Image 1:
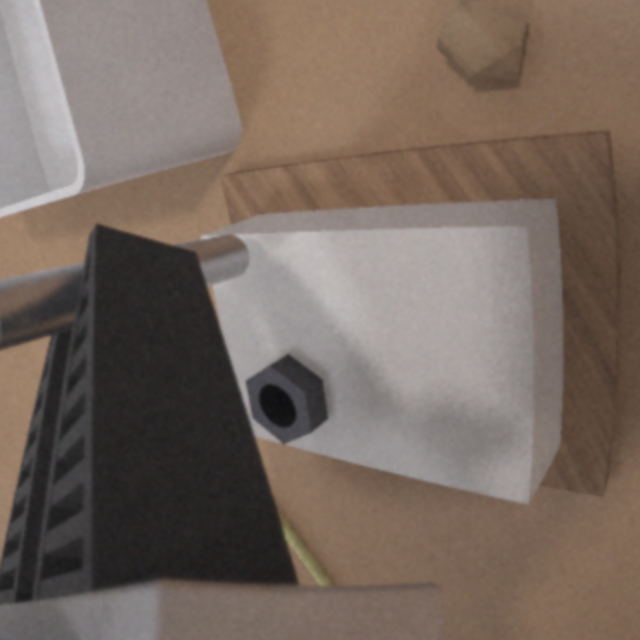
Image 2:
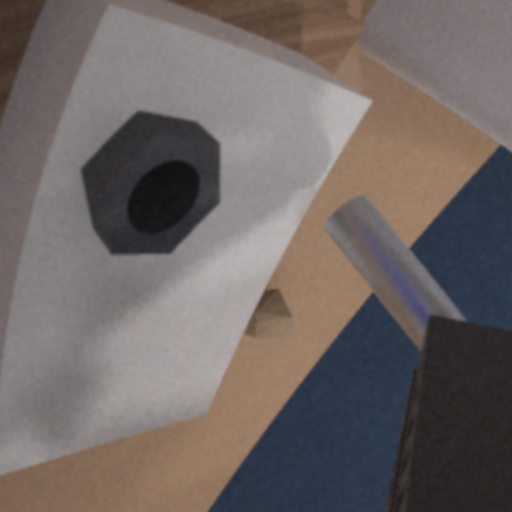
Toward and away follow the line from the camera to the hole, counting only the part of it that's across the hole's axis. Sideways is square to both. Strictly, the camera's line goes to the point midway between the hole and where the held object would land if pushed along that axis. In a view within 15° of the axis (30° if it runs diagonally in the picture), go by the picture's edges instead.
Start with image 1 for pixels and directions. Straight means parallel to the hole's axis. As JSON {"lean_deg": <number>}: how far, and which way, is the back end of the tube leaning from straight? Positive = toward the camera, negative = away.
{"lean_deg": 16}
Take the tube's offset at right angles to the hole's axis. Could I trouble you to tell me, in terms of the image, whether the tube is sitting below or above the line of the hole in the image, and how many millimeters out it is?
Above, 36.3 mm
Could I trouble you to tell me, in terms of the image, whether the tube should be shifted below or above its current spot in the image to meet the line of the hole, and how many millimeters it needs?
Below, 36.3 mm
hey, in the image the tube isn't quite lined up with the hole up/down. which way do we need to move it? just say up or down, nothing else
down
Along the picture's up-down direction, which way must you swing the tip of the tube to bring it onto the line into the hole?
Upward
